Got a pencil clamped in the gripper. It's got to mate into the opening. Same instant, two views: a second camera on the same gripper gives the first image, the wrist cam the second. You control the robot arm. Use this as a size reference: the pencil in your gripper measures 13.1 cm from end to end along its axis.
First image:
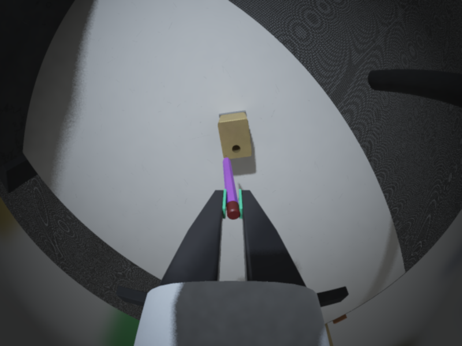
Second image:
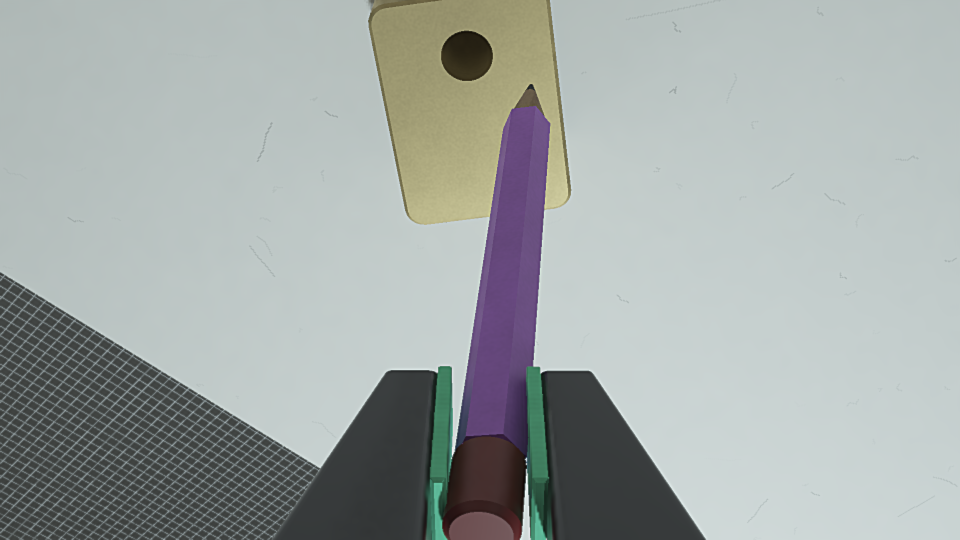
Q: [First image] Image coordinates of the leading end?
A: [225, 155]
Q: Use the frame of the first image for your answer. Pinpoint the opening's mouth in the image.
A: [236, 149]
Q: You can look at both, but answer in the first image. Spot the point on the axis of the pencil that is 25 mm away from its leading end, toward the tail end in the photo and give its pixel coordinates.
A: [226, 162]
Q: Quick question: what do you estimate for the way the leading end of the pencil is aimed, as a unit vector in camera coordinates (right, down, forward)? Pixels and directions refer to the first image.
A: [-0.07, -0.42, 0.91]
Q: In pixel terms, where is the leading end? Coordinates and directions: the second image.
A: [531, 85]
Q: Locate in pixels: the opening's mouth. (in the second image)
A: [466, 56]
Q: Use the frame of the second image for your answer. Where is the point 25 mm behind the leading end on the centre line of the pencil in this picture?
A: [525, 137]
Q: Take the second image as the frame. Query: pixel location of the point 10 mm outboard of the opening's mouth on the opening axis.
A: [466, 69]
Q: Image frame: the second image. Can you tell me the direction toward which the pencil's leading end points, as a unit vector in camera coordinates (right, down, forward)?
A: [0.09, -0.56, 0.82]
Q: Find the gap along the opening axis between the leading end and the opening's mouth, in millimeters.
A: 23
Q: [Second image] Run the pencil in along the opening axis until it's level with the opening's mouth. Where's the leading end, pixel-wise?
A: [527, 52]
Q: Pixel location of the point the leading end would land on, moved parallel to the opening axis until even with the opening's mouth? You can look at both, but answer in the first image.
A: [226, 149]
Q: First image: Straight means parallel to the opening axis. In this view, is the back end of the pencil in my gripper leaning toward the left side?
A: No
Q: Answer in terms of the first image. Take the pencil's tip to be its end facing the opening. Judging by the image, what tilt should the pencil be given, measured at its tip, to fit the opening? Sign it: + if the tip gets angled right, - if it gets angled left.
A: 4°
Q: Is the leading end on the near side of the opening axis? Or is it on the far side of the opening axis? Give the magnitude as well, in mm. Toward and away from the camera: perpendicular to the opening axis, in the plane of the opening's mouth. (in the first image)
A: 1 mm to the far side
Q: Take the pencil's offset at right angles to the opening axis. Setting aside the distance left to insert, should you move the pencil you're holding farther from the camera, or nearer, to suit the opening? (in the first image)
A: Nearer
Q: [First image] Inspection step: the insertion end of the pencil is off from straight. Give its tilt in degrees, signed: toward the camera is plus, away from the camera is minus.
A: -5°
